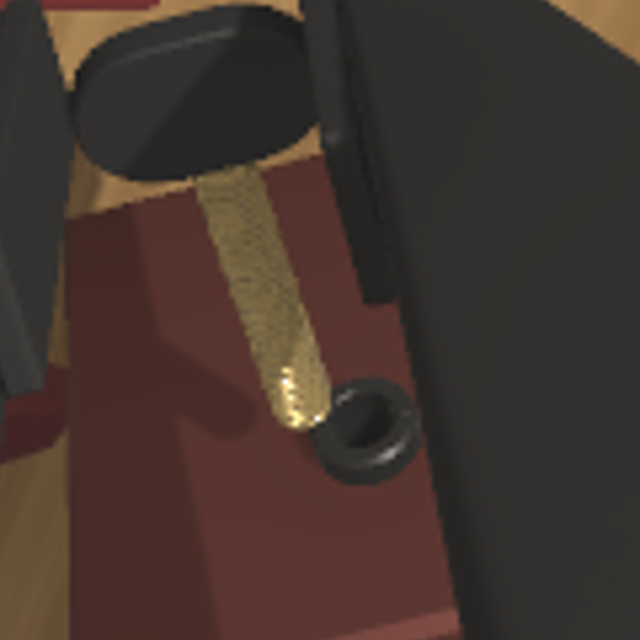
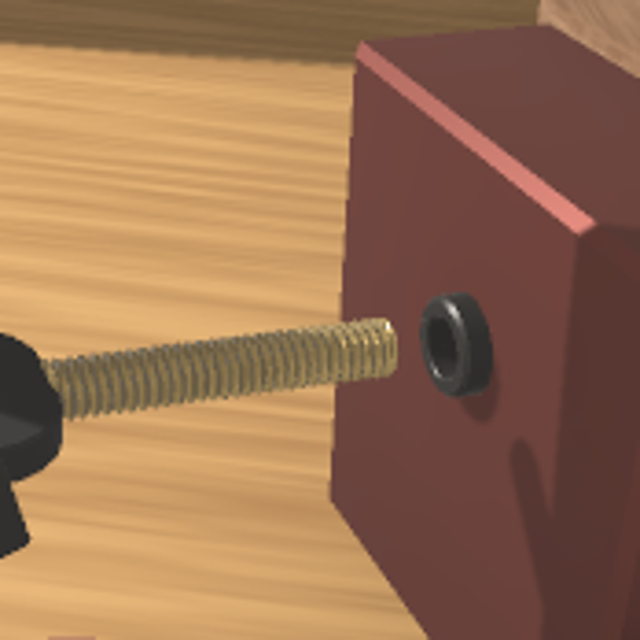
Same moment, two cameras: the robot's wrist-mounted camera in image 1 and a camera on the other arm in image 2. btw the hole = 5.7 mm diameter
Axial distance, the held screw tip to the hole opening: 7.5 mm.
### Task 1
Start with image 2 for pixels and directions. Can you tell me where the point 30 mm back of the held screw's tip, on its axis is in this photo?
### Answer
(25, 394)

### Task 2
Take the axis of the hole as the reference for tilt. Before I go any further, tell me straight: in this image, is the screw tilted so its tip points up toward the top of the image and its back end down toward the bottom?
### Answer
No

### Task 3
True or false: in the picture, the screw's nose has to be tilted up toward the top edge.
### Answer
True

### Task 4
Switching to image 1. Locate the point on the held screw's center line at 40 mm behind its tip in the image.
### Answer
(179, 38)

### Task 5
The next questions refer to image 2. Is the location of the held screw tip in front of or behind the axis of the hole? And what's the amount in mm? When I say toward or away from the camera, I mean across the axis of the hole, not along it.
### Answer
In front, 5.2 mm

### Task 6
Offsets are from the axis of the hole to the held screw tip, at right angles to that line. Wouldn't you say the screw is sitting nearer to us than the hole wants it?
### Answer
Yes

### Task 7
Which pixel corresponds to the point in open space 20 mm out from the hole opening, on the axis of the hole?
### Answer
(227, 387)

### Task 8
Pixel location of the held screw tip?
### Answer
(386, 346)

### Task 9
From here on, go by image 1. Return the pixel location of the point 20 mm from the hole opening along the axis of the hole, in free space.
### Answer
(308, 248)

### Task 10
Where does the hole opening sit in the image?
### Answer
(361, 418)

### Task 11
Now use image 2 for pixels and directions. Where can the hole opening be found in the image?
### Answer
(441, 347)

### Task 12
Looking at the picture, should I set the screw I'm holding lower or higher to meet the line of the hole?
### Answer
lower

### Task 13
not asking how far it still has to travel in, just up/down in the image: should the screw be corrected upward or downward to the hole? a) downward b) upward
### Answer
a

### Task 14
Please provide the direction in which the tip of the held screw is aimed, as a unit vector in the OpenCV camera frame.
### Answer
[0.91, -0.13, 0.40]

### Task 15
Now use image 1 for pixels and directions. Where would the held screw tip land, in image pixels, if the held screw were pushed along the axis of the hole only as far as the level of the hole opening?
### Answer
(323, 465)

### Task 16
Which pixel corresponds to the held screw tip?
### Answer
(302, 404)

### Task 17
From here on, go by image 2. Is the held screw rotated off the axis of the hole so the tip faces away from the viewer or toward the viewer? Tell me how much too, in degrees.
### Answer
Away, 1°

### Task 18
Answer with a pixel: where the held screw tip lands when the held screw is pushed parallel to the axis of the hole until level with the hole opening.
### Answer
(465, 332)

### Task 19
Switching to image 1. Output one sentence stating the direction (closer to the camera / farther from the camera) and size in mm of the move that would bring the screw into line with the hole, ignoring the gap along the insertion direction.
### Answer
Move it 3.2 mm farther from the camera.

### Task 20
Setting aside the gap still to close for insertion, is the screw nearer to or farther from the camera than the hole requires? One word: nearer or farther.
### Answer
nearer
